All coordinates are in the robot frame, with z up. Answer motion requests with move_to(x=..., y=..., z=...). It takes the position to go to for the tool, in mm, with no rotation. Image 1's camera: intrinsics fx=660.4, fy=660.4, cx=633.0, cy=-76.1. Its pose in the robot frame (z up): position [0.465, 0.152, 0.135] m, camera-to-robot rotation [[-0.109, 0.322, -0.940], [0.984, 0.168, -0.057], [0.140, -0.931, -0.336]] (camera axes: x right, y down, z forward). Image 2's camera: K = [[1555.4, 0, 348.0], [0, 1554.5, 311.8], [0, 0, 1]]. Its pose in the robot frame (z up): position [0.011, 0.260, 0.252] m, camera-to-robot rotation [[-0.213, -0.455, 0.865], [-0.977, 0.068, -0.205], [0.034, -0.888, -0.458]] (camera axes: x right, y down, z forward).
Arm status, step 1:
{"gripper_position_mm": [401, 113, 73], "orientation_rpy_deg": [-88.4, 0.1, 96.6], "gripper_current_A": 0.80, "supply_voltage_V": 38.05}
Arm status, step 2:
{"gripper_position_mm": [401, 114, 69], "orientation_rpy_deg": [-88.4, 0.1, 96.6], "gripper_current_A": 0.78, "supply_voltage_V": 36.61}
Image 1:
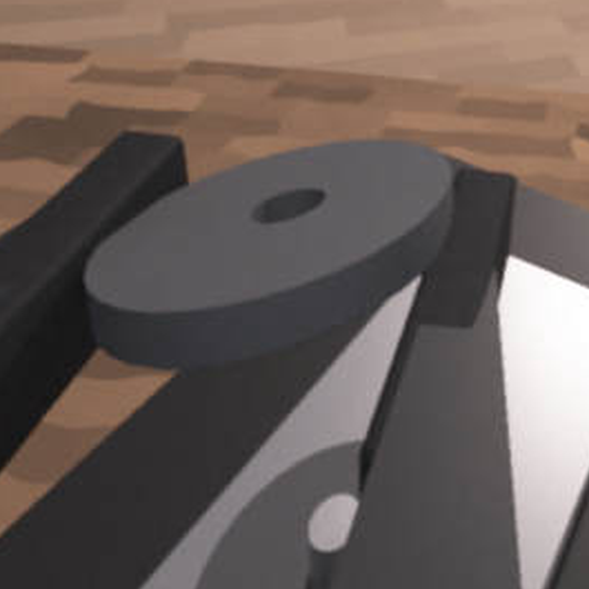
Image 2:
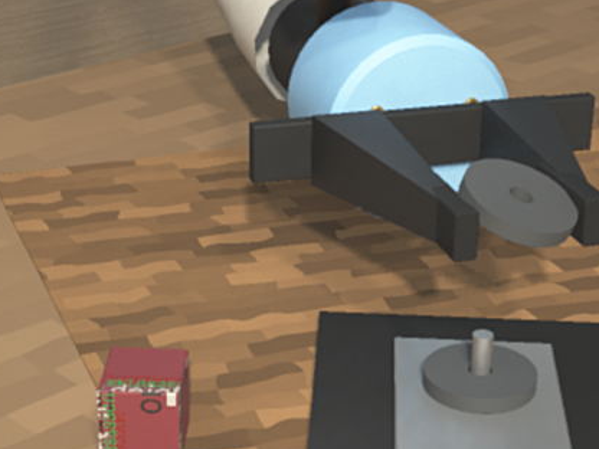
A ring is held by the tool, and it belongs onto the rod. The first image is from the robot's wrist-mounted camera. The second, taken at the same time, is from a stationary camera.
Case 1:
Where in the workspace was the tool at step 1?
[401, 113, 73]
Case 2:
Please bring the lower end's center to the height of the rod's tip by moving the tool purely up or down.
move_to(x=401, y=114, z=27)
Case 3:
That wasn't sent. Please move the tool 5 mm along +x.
move_to(x=406, y=114, z=69)
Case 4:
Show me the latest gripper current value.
0.78 A
